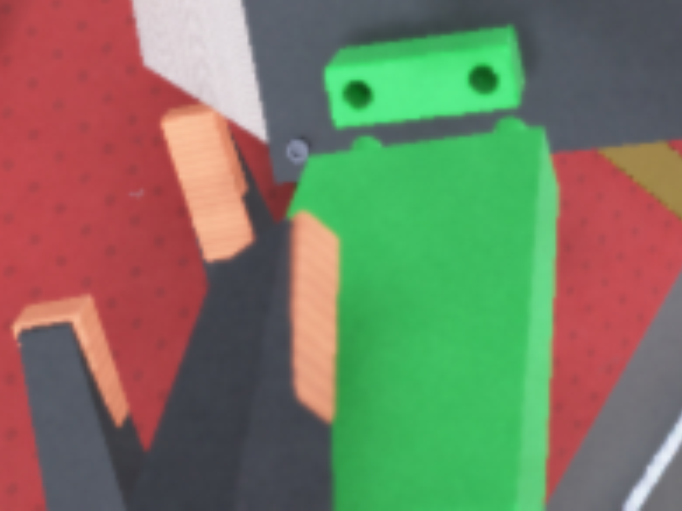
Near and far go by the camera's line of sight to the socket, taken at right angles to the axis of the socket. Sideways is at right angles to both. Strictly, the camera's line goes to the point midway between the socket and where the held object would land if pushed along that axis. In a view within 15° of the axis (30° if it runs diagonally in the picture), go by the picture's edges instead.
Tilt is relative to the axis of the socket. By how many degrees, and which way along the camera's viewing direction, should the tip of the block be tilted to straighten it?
9° away from the camera

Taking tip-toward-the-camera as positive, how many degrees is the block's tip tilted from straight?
9 degrees

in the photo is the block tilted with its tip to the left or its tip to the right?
left

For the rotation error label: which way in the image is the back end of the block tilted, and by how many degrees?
Right, 6°

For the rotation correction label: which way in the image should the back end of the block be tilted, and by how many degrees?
Left, 6°

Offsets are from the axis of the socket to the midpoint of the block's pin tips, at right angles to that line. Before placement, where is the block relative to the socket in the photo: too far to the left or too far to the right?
It's too far to the right.

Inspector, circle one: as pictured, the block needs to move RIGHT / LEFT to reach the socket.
Left

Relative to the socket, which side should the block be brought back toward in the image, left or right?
Left

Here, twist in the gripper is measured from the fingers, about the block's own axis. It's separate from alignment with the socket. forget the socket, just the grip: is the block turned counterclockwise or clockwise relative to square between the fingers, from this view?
clockwise

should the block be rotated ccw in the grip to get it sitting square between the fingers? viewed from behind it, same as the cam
yes

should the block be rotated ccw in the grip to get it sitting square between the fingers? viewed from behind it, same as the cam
yes

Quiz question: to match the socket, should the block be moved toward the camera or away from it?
Away from it

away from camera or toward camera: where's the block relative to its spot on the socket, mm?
toward camera, 4.2 mm
